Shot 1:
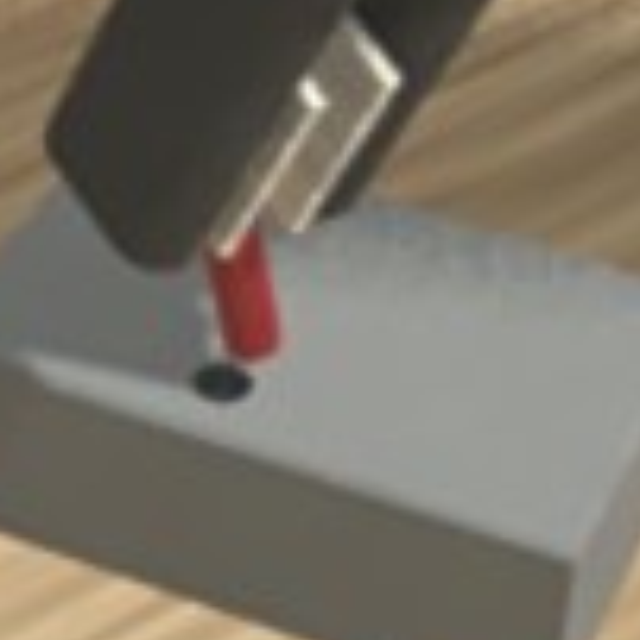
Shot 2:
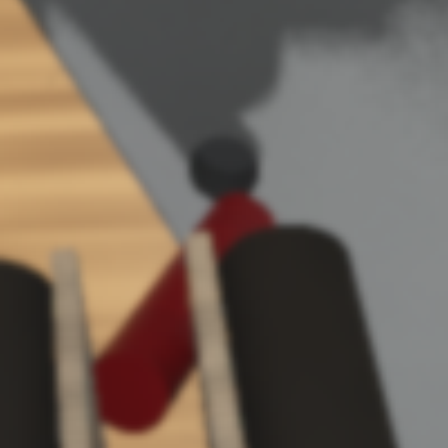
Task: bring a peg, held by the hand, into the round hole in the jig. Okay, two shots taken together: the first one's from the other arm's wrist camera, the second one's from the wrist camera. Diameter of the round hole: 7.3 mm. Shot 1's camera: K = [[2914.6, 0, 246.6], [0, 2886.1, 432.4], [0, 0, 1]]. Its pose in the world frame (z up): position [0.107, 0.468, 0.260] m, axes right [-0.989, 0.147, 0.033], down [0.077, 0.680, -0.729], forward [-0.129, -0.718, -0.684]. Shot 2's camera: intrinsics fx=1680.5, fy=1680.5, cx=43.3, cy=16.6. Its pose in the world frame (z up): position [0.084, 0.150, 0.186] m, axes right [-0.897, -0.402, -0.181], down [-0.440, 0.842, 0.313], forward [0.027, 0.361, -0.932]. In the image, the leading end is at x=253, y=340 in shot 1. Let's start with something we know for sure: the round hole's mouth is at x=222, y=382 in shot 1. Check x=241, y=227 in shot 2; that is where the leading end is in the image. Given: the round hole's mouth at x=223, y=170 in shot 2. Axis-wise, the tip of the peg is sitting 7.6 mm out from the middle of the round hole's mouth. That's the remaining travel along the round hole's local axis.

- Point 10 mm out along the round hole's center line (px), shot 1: x=224, y=319
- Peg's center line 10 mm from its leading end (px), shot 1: x=240, y=281
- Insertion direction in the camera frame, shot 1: [-0.03, 0.73, 0.68]
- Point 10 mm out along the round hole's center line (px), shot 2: x=215, y=211
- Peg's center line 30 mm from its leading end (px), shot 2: x=142, y=369
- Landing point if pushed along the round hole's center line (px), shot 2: x=246, y=195
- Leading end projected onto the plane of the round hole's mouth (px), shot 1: x=251, y=388

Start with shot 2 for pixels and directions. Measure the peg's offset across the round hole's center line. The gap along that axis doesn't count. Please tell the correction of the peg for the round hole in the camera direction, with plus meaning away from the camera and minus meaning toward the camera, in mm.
-2.2 mm

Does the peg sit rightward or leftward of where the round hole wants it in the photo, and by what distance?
Rightward, 2.7 mm

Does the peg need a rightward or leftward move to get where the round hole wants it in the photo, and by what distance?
Leftward, 2.7 mm

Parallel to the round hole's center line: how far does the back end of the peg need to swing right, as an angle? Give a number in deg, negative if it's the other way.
+11

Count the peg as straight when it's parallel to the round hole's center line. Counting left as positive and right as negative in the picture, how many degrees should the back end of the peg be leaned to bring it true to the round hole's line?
-11°

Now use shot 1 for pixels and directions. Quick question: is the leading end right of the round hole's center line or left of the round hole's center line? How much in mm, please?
Right, 3.4 mm

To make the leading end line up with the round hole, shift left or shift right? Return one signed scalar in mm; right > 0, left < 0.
-3.4
